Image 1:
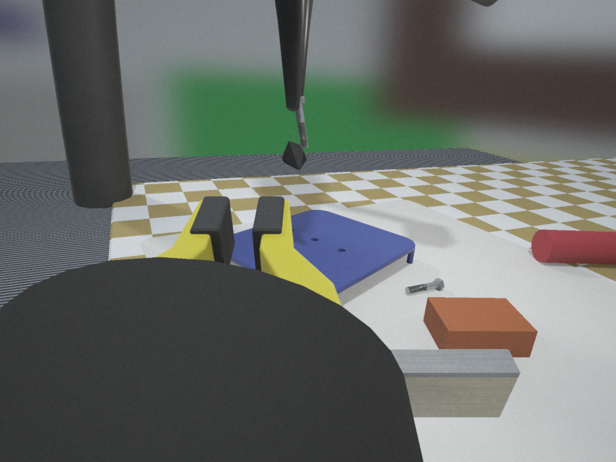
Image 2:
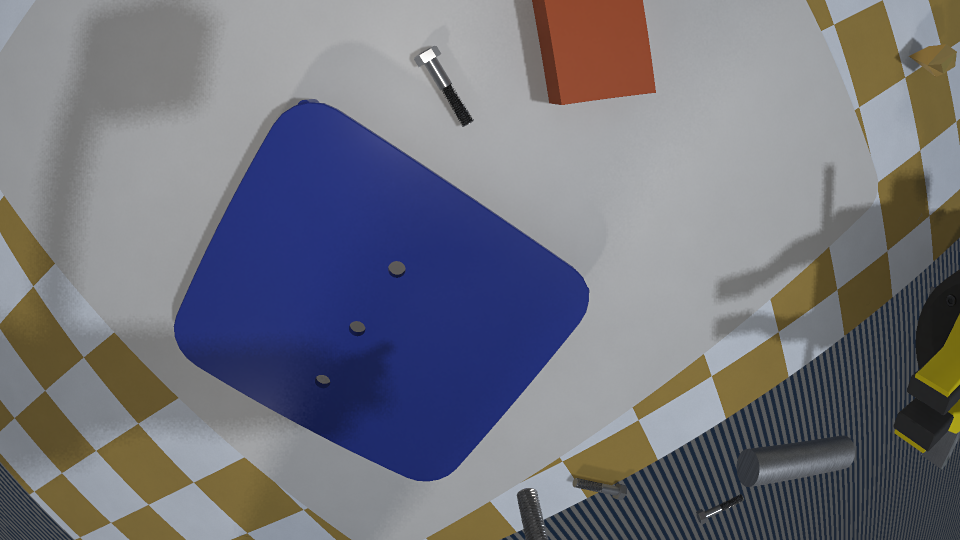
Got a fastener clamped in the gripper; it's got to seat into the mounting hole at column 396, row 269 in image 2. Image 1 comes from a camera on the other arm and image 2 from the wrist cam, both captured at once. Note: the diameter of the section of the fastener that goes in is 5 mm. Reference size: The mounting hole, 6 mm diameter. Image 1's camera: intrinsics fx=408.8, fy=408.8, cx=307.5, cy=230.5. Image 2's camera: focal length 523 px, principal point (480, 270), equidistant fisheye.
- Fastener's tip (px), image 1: (304, 147)
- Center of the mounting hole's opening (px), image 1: (341, 250)
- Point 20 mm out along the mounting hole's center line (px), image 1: (343, 225)
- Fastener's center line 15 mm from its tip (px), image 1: (300, 122)
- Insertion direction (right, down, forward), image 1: [-0.05, 0.93, 0.37]
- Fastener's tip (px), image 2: (526, 493)
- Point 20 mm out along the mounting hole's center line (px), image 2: (394, 291)
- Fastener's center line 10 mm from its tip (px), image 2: (534, 528)
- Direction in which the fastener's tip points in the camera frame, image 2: [-0.12, -0.52, 0.85]
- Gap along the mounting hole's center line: 80.1 mm
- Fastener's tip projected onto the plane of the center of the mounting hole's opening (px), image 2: (485, 338)
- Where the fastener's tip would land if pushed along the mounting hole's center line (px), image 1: (299, 264)
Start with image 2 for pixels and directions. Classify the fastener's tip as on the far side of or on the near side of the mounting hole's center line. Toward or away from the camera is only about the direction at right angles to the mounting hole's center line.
Far side
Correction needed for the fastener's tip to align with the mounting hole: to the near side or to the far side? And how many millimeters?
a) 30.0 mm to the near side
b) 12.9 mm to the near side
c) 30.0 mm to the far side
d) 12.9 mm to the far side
a
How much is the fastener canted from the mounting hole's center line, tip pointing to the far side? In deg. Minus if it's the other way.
-11
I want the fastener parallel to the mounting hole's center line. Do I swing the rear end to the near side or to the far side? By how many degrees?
11° to the near side
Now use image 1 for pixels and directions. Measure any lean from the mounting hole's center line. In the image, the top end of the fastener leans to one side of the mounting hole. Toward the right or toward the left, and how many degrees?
Toward the left, 11°
